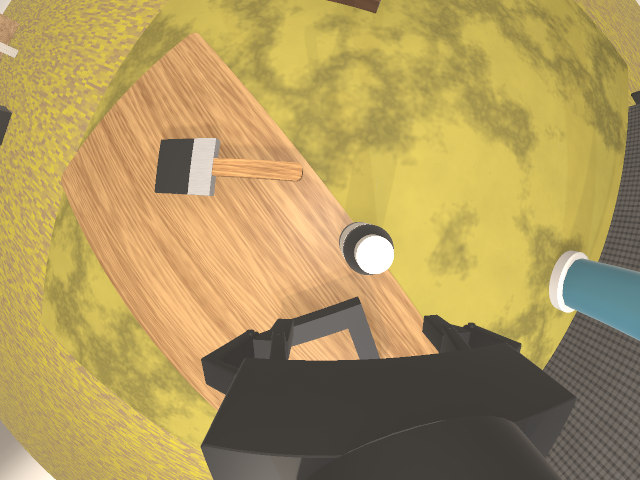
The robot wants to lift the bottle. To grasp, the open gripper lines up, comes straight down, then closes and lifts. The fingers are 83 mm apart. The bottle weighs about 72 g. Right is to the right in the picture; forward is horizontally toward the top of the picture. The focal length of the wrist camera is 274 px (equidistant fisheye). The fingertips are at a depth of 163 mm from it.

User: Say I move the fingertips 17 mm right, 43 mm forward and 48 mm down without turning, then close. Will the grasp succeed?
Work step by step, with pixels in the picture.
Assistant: Open fingertips: [320, 248] and [425, 247]
Their height above the table: 74 mm
Way in: clear.
The fingers overlap it by 12 mm from their tips.
Width at the pads: 27 mm
Once gripped, the pads press on it head-on.
Weight: about 72 g
Center of mass: [364, 246], 4 mm horizontally from the middle of where it's gripped
The pads can hold that.
Answer: Yes
